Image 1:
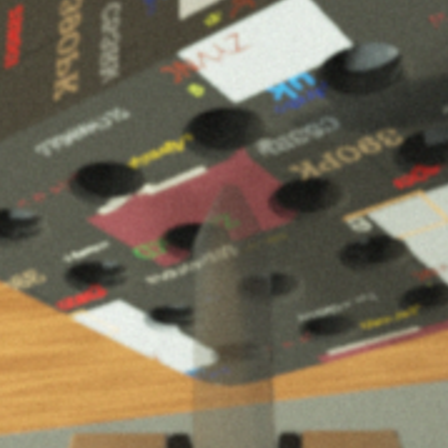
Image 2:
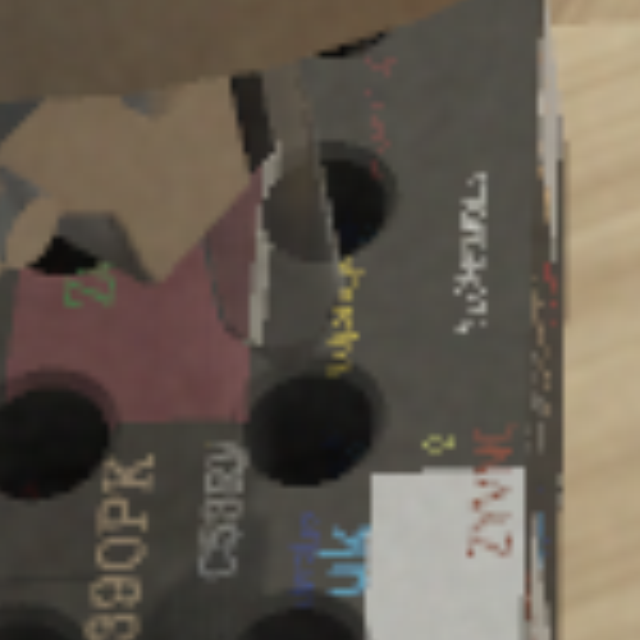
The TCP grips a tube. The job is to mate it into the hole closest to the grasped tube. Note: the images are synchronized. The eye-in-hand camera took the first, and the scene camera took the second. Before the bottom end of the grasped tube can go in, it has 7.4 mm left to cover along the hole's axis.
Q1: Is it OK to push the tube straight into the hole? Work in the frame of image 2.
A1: Yes. It's lined up and straight, so slide it straight in.
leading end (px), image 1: (230, 188)
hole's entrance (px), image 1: (227, 135)
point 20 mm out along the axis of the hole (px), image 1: (229, 284)
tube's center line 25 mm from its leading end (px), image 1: (233, 387)
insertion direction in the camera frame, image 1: [-0.01, -0.92, 0.39]
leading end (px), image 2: (293, 361)
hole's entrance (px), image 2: (307, 421)
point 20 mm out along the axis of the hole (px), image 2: (273, 246)
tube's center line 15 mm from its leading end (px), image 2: (265, 226)
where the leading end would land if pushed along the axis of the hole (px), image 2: (305, 424)
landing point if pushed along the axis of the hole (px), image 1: (229, 135)

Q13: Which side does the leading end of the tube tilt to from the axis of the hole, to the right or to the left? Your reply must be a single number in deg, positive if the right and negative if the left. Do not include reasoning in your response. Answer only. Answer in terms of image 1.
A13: 0
